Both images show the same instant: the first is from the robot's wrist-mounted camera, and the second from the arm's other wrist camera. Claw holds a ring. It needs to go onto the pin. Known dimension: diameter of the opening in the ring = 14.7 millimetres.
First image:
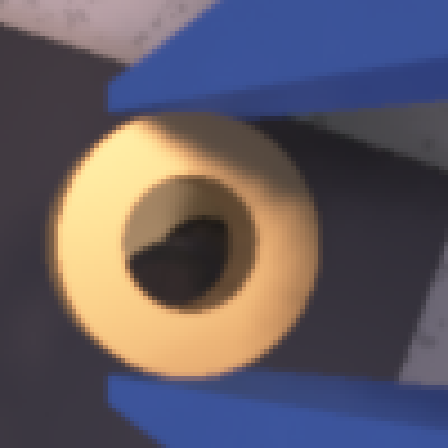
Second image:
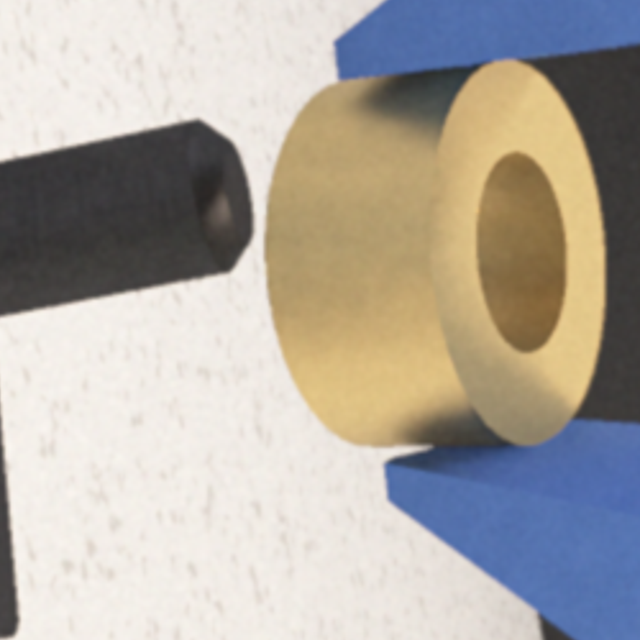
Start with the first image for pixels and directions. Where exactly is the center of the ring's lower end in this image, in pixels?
(168, 243)

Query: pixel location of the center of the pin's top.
(159, 296)

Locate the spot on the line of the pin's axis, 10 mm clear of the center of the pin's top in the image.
(144, 307)

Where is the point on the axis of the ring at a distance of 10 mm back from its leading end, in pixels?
(184, 243)

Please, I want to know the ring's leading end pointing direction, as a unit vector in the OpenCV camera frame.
[-0.06, 0.00, 1.00]

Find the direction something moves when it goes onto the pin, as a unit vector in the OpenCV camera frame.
[0.29, -0.09, 0.95]

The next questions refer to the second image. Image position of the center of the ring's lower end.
(363, 263)

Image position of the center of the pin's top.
(238, 190)

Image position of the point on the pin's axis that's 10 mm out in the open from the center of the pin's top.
(361, 165)

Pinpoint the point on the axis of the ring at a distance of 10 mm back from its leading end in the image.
(480, 255)

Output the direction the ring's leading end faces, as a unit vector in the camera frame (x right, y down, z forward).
[-0.82, 0.06, 0.57]

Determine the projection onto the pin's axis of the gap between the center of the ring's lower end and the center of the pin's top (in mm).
9 mm

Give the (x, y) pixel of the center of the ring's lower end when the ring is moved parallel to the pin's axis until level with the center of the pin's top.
(249, 285)

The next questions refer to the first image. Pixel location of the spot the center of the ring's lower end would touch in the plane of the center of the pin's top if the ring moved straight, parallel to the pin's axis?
(181, 237)

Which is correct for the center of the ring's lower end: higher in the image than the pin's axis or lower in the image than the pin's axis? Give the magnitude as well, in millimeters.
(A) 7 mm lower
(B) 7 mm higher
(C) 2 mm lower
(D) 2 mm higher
B

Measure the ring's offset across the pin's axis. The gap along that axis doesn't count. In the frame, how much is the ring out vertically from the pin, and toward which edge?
7 mm, toward the top edge

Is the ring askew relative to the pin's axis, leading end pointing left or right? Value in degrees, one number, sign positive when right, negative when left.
-20

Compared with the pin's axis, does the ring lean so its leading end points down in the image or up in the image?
down

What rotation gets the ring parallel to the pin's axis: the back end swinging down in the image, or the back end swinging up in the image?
down

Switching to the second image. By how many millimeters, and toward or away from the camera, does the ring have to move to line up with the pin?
2 mm away from the camera.

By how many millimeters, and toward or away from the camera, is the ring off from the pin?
2 mm toward the camera.
